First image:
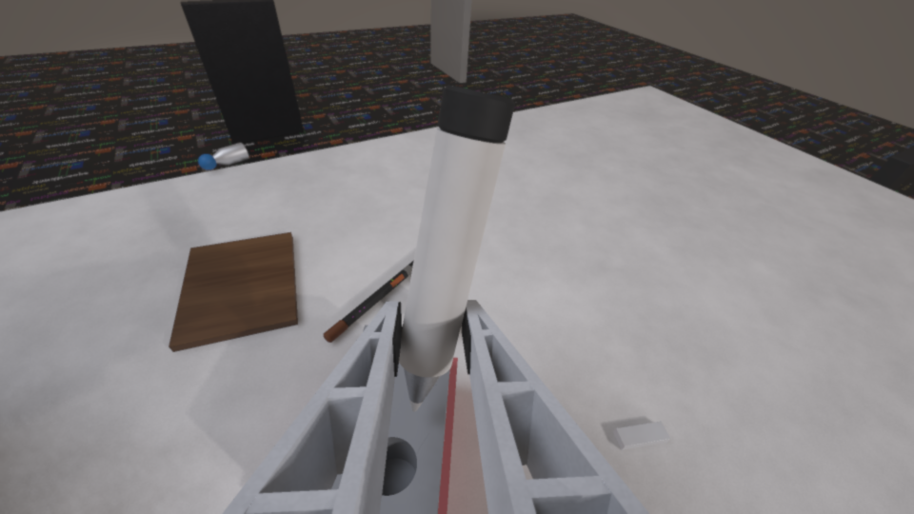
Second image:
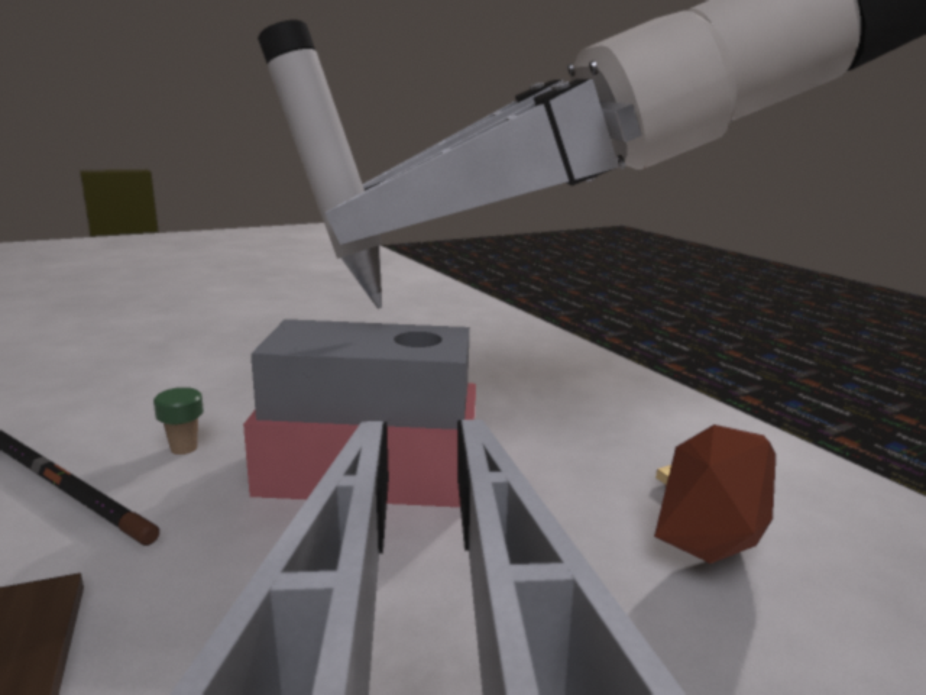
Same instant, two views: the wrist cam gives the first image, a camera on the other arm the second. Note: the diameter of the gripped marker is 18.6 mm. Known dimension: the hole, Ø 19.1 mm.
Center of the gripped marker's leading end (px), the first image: [414, 409]
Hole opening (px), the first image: [389, 464]
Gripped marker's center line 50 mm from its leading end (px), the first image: [439, 290]
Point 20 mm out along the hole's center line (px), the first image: [385, 442]
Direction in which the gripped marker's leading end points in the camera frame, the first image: [-0.20, 0.90, 0.39]
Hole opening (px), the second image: [418, 339]
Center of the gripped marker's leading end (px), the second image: [380, 308]
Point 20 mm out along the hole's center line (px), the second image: [418, 289]
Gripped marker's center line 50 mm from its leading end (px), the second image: [336, 184]
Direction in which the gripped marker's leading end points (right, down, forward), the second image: [0.31, 0.93, 0.19]
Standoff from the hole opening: 10.0 mm
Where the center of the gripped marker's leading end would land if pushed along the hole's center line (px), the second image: [380, 332]
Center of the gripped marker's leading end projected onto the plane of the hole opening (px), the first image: [414, 421]

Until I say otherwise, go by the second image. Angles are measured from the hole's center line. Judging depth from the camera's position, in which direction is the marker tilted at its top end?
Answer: Away from the camera's position

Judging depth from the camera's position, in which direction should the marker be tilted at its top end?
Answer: Toward the camera's position

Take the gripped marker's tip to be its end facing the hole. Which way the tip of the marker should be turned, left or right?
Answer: It should be turned to the left.

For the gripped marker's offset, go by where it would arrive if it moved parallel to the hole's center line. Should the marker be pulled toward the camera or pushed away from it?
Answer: pulled

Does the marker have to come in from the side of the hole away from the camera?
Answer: Yes

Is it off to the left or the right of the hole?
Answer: left

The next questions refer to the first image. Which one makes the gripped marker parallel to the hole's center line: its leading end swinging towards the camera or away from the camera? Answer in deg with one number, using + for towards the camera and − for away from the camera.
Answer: -18

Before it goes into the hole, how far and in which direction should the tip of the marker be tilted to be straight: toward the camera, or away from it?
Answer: 18° away from the camera
